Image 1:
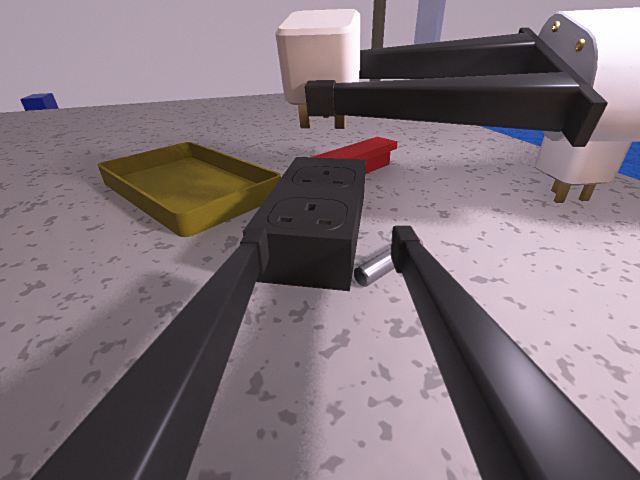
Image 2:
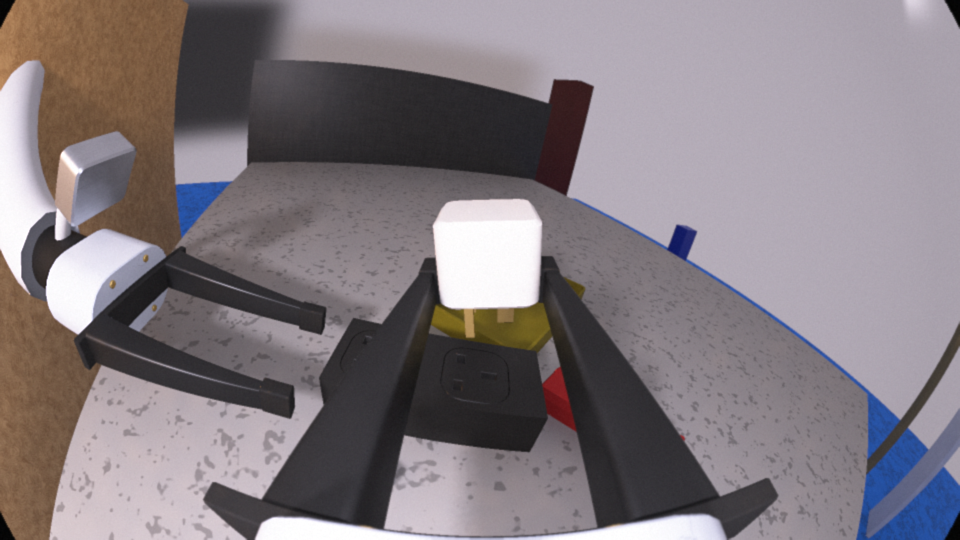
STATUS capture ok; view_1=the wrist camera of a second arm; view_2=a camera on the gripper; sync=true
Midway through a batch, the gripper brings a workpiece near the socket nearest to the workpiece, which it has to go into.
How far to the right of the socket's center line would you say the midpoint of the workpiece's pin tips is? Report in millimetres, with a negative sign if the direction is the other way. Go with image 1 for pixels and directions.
1
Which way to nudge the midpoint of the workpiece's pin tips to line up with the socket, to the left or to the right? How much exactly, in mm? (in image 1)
left, 1 mm
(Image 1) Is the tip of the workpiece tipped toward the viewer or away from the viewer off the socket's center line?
away
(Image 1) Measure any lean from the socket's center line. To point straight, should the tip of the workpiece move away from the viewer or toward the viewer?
toward
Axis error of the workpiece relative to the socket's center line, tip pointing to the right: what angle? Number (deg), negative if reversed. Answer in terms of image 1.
3
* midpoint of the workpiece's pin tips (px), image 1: [325, 120]
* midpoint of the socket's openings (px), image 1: [324, 176]
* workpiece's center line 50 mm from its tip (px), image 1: [319, 33]
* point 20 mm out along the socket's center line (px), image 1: [323, 148]
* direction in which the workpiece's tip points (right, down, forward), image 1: [0.07, 0.70, 0.71]
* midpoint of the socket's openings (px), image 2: [476, 373]
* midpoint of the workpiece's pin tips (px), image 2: [490, 321]
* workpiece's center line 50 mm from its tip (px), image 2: [487, 225]
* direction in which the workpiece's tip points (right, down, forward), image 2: [0.04, 0.91, 0.42]
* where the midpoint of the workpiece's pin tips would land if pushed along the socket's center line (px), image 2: [476, 375]
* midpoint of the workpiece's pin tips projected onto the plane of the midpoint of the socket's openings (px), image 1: [325, 176]
